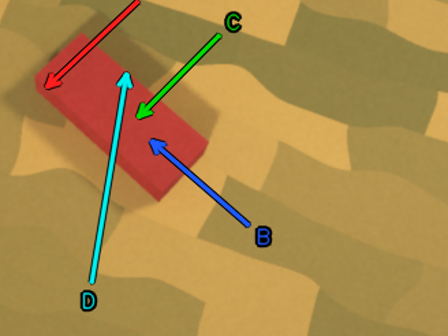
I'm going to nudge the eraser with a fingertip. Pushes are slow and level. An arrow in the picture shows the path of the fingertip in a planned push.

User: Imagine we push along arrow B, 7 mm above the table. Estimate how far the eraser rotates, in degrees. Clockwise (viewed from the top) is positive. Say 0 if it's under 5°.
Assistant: 0
